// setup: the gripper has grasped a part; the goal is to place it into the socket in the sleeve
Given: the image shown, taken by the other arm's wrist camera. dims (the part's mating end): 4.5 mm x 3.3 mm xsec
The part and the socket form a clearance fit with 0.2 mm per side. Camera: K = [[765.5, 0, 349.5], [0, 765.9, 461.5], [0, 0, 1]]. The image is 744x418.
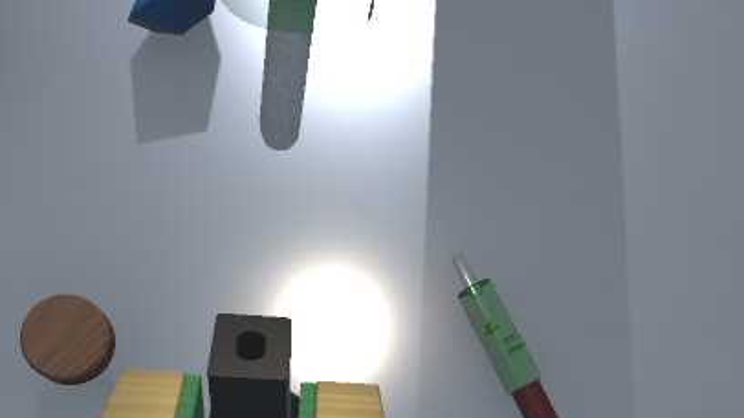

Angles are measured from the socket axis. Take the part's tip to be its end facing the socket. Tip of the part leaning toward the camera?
No
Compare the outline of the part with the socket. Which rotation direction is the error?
Counterclockwise
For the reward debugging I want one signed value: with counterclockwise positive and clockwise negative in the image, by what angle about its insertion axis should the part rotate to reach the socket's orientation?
-9°
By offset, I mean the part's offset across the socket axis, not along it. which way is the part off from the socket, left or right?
right
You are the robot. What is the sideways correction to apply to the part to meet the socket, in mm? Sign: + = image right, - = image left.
-3.1 mm
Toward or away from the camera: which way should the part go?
Away from the camera
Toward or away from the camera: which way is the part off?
Toward the camera
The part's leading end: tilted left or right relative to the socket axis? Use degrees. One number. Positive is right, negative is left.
-5
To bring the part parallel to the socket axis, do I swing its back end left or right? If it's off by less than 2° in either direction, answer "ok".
Left
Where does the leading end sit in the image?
(278, 136)
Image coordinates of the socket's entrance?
(250, 345)
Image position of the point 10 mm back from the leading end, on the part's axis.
(289, 26)
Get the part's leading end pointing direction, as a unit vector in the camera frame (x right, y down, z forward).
[-0.17, 0.48, 0.86]
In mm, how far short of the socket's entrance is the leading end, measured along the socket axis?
28.4 mm
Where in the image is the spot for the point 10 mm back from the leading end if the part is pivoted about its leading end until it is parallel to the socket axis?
(278, 17)
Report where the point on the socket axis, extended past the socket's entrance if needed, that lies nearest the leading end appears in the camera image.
(242, 120)
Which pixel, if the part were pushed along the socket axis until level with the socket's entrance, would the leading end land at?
(277, 360)
